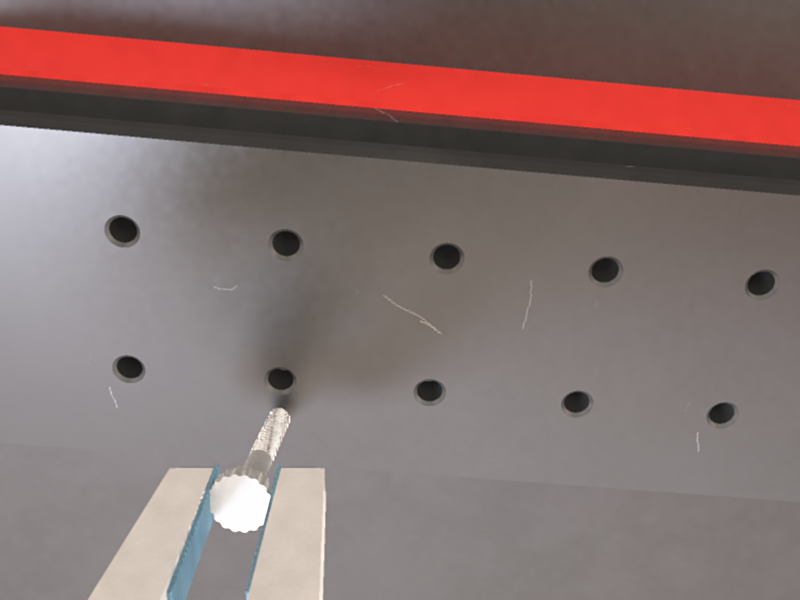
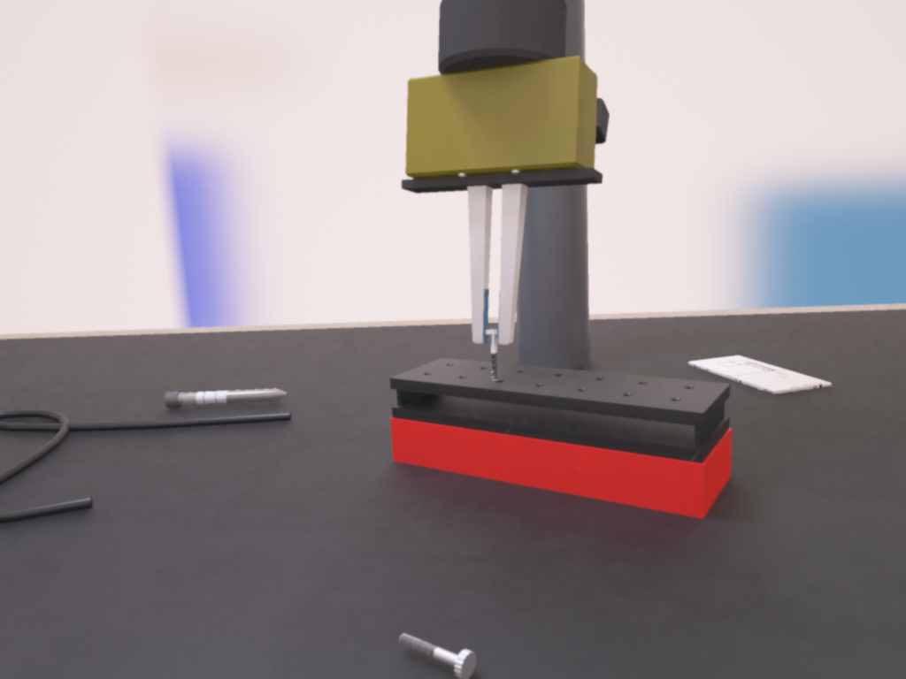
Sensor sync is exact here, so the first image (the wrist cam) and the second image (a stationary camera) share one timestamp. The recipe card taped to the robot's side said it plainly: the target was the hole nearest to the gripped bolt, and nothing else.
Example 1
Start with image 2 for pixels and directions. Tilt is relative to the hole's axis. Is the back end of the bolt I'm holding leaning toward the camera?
No.
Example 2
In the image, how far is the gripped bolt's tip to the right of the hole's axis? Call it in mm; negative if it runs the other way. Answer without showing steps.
-2.9
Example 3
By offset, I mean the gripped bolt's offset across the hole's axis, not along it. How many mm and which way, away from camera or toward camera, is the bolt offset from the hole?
5.7 mm toward the camera.
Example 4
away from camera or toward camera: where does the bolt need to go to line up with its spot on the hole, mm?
away from camera, 5.7 mm
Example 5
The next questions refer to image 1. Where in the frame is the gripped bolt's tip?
[279, 417]
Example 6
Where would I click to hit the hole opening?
[280, 381]
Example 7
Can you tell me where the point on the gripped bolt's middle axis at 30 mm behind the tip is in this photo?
[240, 501]
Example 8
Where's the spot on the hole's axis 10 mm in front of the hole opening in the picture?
[273, 413]
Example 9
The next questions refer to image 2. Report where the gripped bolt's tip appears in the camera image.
[495, 380]
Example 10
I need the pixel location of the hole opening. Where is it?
[499, 381]
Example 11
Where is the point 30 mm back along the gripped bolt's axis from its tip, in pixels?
[493, 330]
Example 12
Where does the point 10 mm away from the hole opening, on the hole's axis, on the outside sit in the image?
[499, 365]
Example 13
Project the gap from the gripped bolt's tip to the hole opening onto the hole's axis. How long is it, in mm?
2.2 mm
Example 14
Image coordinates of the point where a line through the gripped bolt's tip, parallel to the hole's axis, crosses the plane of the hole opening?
[495, 383]
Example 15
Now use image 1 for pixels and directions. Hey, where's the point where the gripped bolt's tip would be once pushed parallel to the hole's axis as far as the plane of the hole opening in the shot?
[280, 410]
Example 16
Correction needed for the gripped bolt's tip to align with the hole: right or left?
left
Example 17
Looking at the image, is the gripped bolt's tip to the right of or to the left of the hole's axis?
right
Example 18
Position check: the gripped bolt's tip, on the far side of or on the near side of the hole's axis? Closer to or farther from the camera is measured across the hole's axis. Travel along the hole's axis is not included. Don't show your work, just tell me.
far side
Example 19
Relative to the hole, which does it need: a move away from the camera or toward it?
toward
